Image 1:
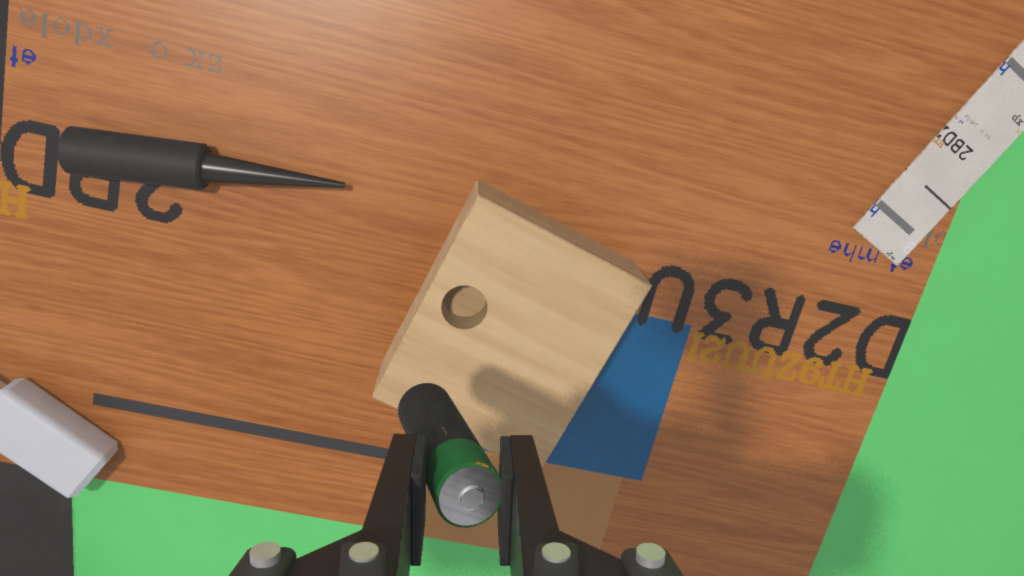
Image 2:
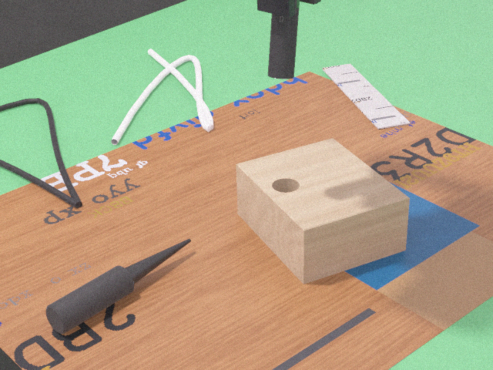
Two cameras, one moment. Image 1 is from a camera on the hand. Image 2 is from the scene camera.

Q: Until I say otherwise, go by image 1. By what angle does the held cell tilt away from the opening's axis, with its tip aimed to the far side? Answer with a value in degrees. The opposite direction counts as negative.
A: 5

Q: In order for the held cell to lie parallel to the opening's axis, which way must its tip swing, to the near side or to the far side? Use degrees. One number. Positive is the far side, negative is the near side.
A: -5

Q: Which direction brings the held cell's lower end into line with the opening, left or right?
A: right

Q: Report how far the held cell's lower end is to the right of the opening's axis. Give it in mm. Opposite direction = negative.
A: -9.3

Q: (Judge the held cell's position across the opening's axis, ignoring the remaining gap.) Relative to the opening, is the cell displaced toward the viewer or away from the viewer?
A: Away from the viewer

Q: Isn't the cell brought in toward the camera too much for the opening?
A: No

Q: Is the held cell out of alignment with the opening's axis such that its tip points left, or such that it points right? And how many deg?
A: 14 degrees left

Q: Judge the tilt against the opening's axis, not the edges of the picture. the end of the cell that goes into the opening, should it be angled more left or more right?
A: right

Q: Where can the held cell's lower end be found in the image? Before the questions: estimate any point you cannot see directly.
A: x=424, y=408

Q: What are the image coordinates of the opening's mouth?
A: x=464, y=307

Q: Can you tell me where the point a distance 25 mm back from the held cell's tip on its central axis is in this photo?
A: x=444, y=446

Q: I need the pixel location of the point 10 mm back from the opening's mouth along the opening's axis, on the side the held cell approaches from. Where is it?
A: x=464, y=316

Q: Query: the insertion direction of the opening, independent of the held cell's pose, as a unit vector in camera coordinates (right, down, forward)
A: [-0.05, -0.29, 0.96]

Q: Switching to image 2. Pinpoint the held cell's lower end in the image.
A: x=280, y=76

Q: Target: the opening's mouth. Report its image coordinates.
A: x=285, y=185

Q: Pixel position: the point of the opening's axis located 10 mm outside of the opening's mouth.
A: x=285, y=170

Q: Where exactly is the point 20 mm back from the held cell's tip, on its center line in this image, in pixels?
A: x=283, y=39

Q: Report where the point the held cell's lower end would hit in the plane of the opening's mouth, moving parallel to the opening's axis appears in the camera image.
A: x=281, y=194

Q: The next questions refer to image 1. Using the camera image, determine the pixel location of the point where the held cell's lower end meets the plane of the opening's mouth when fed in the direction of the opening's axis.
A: x=437, y=317
